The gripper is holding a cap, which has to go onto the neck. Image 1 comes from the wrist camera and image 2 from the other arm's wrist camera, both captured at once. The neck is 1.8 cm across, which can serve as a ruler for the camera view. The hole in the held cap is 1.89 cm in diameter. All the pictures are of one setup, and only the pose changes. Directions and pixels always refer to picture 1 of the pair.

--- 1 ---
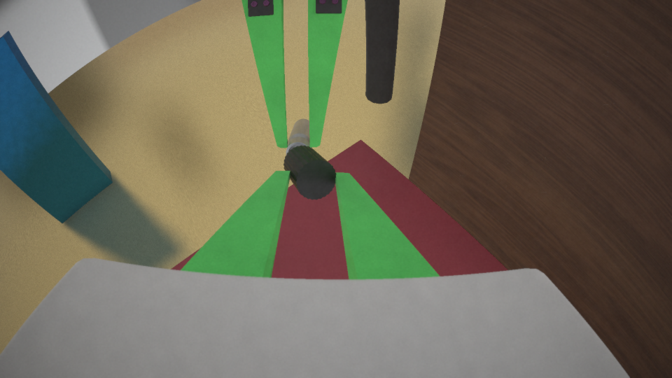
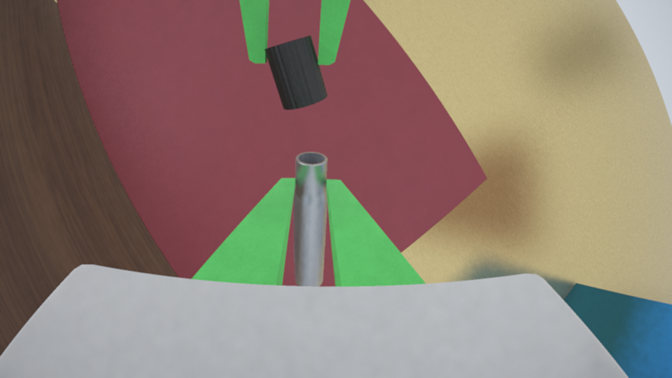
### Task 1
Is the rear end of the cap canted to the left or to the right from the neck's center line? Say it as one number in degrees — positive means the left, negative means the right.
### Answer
-18
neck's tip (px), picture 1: (297, 154)
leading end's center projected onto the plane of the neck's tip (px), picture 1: (303, 149)

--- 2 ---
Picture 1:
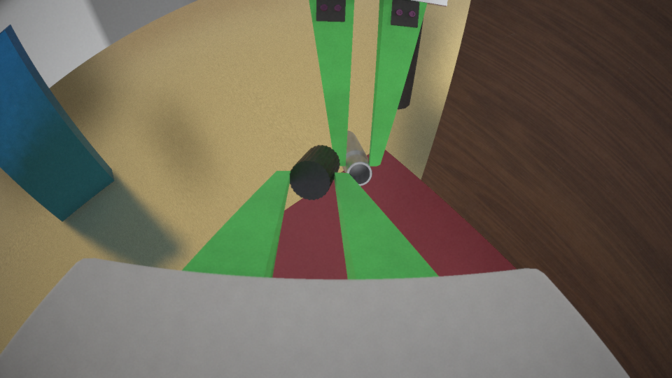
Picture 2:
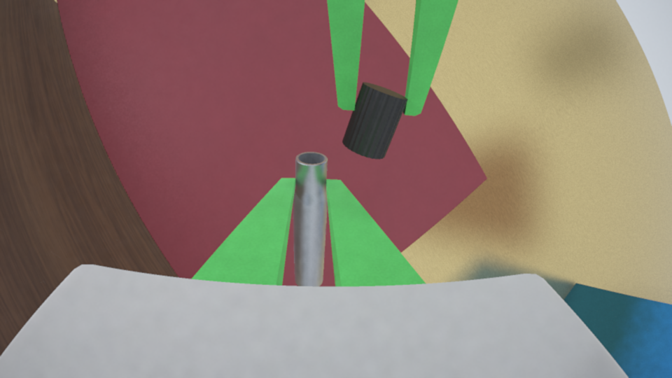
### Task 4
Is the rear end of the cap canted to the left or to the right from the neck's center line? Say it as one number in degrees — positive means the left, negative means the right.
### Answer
14
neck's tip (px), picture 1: (359, 174)
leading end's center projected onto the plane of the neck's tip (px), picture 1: (321, 156)

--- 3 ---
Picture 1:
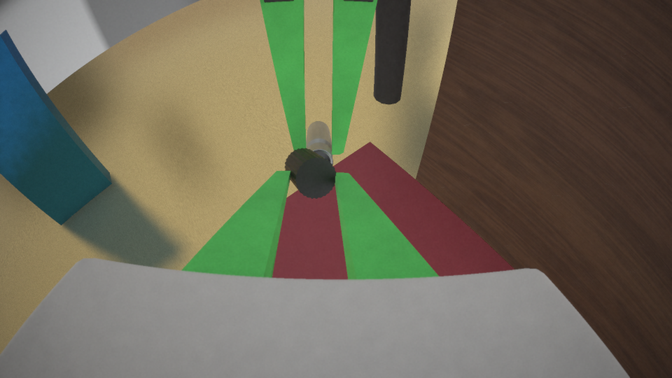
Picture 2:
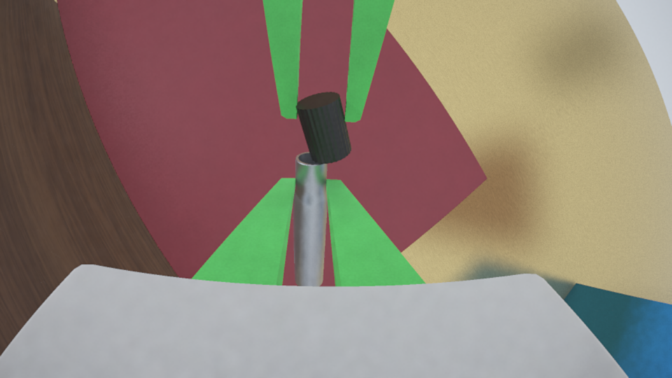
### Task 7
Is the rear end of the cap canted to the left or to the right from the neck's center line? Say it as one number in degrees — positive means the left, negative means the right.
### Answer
-16
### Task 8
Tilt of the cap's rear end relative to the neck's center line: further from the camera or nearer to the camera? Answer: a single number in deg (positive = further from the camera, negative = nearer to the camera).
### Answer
-6
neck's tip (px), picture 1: (319, 162)
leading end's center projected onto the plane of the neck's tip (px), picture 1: (302, 164)

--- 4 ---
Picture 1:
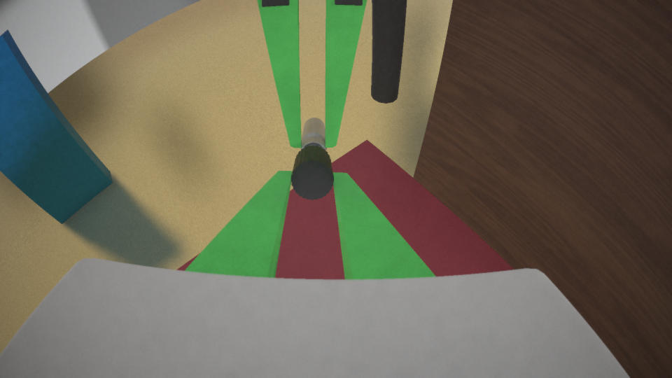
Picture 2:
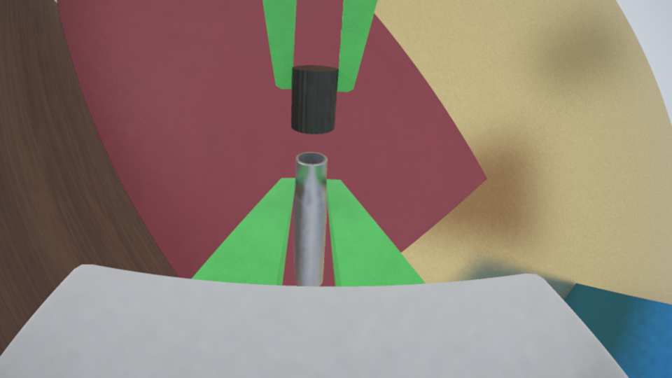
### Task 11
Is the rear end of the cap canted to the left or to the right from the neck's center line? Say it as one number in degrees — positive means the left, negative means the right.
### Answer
0
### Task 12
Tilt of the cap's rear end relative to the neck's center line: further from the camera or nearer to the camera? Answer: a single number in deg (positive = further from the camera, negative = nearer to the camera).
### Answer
0
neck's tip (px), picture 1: (313, 154)
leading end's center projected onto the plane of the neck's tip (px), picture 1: (313, 154)
